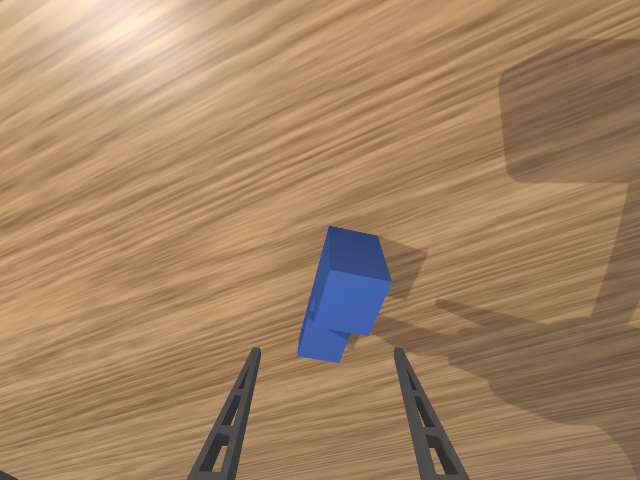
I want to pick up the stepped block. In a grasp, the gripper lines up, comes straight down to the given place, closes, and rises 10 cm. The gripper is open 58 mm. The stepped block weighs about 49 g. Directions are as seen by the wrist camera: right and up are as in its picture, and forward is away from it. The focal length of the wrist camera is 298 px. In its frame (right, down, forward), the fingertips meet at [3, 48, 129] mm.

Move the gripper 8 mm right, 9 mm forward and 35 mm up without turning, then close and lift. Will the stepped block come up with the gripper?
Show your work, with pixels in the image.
Open fingertips: [282, 269] and [407, 268]
Their height above the table: 24 mm
Way in: clear.
The fingers overlap it by 16 mm from their tips.
Width at the pads: 27 mm
Once gripped, the pads press on it about 10° from head-on.
Weight: about 49 g
Center of mass: [339, 296], 24 mm horizontally from the middle of where it's gripped
The pads can hold that.
Answer: Yes.

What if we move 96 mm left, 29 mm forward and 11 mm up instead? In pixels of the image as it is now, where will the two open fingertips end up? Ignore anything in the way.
[91, 310] and [199, 310]

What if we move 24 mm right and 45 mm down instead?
[315, 453] and [449, 454]
